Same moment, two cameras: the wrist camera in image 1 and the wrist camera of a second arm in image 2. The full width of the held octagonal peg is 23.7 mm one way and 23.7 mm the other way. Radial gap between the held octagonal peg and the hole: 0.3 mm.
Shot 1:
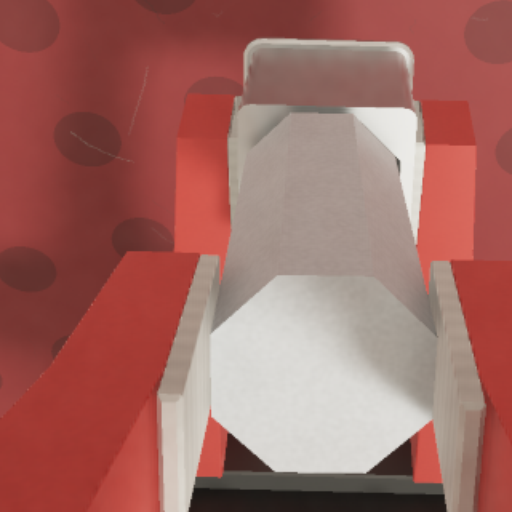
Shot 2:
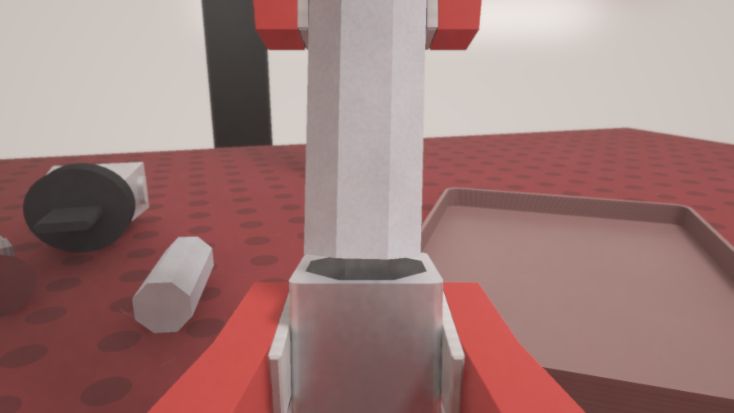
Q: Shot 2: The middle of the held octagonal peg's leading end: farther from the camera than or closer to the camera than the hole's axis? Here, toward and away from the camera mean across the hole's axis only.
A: Farther

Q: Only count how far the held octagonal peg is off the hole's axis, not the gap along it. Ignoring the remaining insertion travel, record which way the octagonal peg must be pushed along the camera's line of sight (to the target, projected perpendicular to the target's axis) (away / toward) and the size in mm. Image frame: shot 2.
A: Toward, 1.8 mm

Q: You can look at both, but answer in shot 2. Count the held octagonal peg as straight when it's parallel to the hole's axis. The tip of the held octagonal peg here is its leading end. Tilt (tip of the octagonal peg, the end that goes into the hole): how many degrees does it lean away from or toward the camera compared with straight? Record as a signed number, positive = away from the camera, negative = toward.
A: -6°

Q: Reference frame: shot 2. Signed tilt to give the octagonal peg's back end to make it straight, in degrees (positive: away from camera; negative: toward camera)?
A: -6°

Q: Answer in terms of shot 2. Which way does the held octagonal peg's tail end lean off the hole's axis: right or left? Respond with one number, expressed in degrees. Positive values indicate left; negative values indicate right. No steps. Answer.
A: -1

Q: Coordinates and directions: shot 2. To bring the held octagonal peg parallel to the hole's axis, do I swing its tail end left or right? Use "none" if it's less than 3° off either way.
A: none

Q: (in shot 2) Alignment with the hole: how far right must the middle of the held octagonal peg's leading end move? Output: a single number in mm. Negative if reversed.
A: 0.8

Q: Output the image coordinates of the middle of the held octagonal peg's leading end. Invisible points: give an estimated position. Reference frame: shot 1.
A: [320, 183]

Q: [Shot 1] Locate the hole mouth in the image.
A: [325, 186]

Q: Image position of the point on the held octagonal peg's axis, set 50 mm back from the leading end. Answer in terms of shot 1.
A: [322, 343]

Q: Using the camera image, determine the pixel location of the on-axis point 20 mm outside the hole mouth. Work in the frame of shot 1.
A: [323, 249]

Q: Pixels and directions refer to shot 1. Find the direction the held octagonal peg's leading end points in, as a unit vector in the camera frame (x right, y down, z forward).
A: [-0.02, -0.30, 0.96]

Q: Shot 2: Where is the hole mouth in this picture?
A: [366, 265]

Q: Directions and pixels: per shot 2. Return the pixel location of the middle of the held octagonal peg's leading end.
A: [362, 252]

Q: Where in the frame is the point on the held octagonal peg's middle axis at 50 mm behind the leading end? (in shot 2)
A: [367, 17]

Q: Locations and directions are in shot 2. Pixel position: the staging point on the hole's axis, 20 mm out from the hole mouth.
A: [366, 170]

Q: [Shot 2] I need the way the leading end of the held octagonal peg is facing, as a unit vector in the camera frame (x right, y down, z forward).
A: [-0.02, 1.00, 0.01]

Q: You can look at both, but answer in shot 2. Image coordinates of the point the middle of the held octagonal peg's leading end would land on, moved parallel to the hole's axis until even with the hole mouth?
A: [362, 263]

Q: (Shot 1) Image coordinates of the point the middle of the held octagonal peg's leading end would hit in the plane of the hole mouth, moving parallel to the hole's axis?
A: [320, 176]
